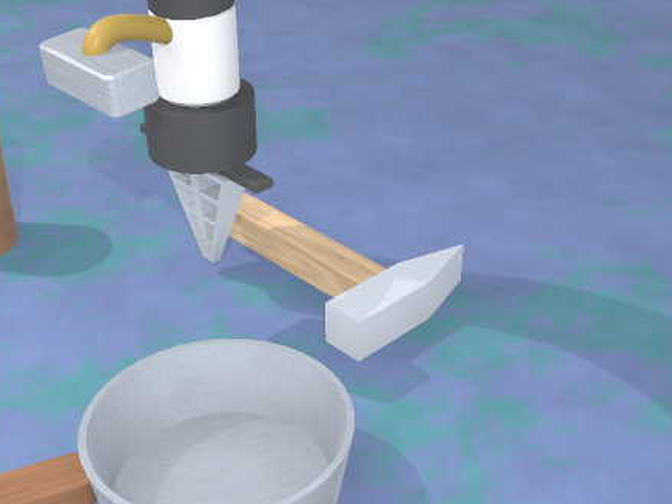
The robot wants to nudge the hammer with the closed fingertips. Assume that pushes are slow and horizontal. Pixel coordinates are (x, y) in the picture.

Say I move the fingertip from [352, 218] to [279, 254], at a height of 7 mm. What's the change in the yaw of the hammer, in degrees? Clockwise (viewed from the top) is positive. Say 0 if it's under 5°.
-17
